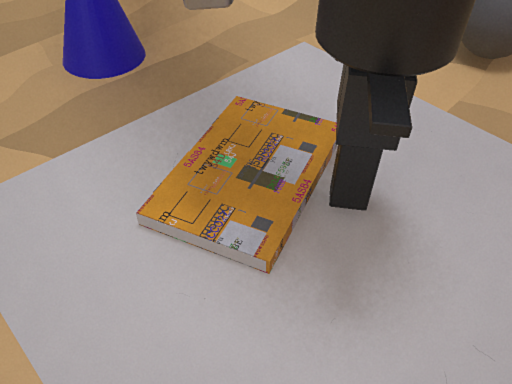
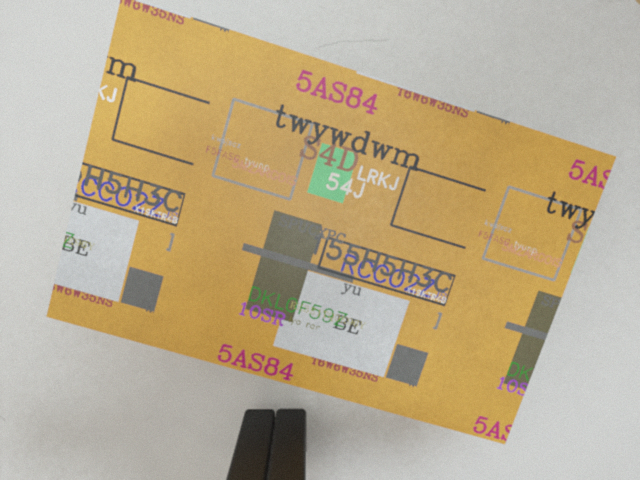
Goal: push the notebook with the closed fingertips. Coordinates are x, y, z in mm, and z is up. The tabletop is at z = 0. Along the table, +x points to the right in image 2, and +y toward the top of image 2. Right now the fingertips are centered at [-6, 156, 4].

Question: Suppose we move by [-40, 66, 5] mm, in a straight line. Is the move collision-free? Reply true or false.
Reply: false

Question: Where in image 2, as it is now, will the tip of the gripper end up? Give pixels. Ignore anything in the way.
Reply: [119, 228]

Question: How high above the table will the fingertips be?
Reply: 9 mm
